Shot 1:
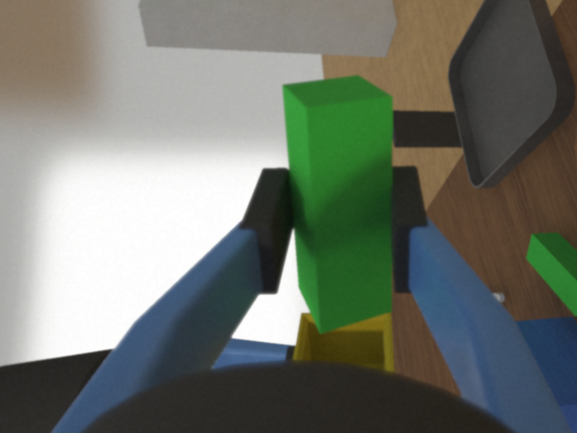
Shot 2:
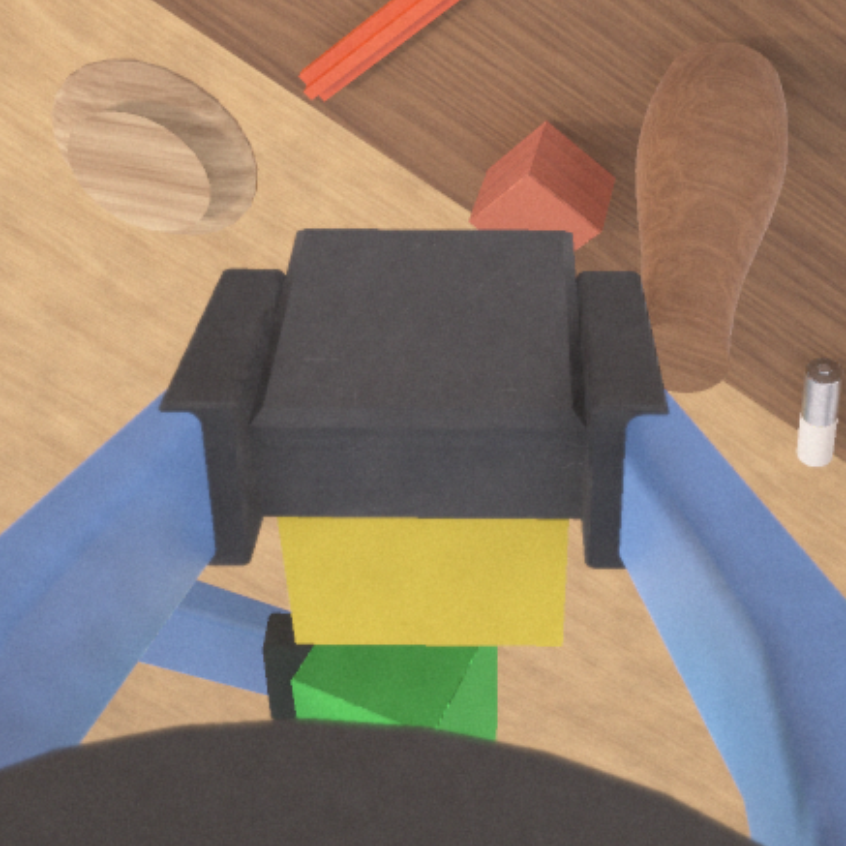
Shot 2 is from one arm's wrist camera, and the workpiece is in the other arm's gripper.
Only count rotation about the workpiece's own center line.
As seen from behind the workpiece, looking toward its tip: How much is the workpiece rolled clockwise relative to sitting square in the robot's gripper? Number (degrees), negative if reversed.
-23
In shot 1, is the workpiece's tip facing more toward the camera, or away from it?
Away
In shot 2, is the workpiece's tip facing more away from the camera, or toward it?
Toward
